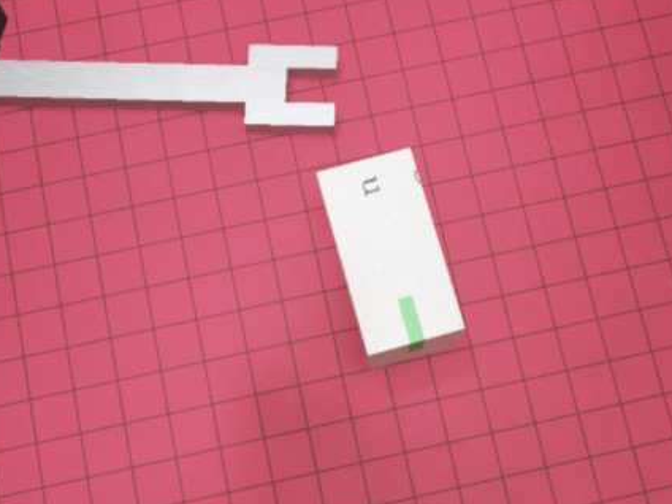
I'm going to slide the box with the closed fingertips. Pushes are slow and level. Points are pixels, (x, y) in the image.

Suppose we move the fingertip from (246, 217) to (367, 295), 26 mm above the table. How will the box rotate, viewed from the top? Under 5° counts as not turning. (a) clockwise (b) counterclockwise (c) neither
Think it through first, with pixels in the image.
In the image, it goes mostly right.
The center of mass is at (389, 263).
The push's line passes below the center of mass.
Pushing right, below the center of mass, turns it counterclockwise.
Answer: b
